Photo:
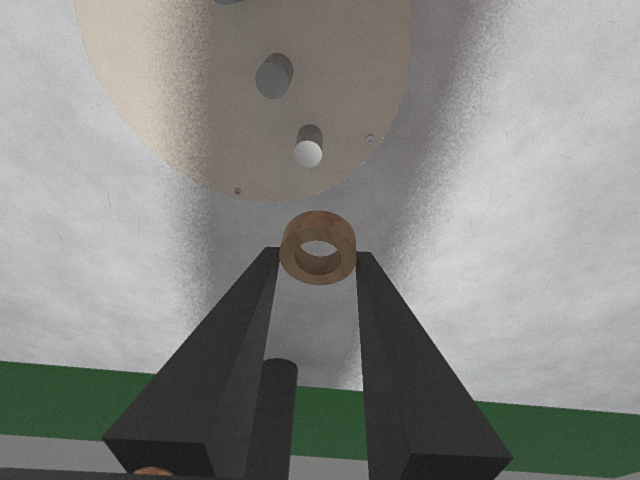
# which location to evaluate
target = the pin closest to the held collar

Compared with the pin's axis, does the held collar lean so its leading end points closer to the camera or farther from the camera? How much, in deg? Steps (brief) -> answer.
If it were straight, the held collar would be seen about 42° from end-on
It's seen about 39° from end-on
Its tail end leans 42 - 39 = 3° closer to the camera, so its leading end points farther from the camera
Answer: 3 degrees farther
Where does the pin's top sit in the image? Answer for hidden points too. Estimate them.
[307, 154]
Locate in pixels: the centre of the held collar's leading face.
[319, 240]
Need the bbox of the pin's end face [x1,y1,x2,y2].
[293, 140, 321, 167]
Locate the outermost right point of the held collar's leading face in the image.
[355, 244]
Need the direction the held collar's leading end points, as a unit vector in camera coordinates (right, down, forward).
[0.06, -0.62, 0.78]
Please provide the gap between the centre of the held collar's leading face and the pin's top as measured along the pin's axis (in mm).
67.9
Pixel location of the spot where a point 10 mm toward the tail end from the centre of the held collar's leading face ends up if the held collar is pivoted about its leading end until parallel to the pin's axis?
[318, 258]
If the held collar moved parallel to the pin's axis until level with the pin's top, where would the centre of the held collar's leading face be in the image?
[323, 158]
